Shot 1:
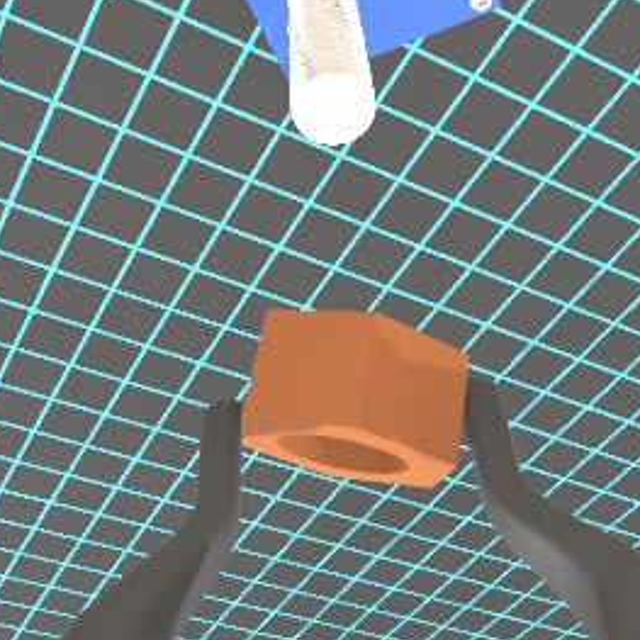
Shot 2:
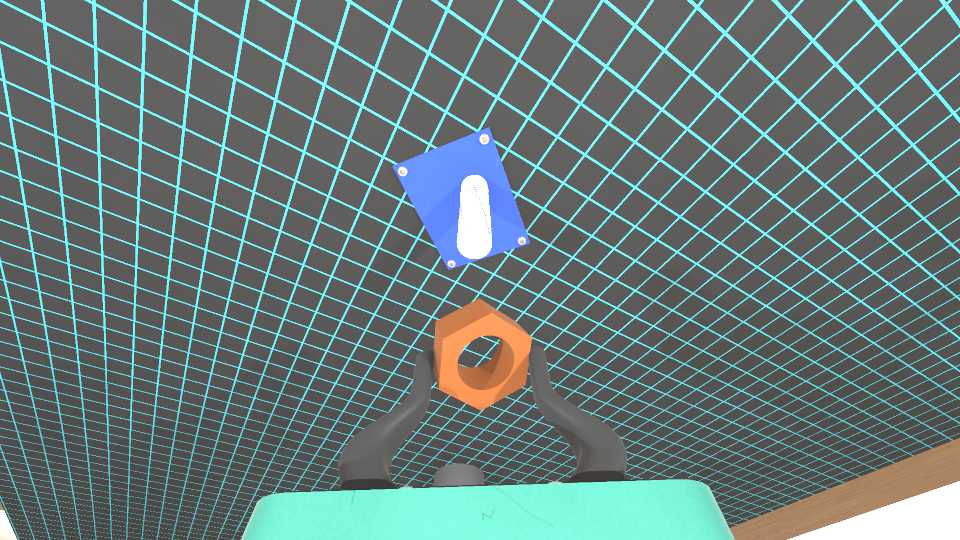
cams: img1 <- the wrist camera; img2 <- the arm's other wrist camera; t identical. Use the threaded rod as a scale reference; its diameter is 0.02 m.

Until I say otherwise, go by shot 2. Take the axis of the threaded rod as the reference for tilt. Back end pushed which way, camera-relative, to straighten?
Away from the camera.

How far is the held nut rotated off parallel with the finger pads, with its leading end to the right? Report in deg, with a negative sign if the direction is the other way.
-15
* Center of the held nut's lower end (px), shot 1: (360, 349)
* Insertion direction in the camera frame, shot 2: [-0.01, -0.59, 0.81]
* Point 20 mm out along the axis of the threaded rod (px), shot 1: (339, 163)
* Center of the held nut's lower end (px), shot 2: (474, 343)

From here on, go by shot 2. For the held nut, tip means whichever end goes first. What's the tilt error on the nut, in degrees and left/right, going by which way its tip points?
14° left

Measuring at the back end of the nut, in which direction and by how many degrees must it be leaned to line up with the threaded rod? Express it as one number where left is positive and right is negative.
+14°
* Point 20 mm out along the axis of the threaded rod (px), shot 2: (474, 266)
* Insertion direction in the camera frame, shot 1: [-0.04, -0.57, 0.82]
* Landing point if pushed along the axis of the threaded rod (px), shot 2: (474, 245)
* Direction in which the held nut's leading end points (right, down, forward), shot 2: [-0.26, -0.22, 0.94]

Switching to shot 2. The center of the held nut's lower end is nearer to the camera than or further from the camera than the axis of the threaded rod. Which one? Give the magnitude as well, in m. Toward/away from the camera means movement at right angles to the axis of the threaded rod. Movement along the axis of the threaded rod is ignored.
Further, 0.0001 m
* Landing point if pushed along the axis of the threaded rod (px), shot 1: (333, 111)
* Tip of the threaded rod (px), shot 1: (333, 111)
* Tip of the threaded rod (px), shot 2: (474, 245)
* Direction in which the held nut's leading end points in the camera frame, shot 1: [0.19, -0.83, 0.52]
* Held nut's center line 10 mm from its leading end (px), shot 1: (349, 409)
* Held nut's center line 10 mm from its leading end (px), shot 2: (481, 354)
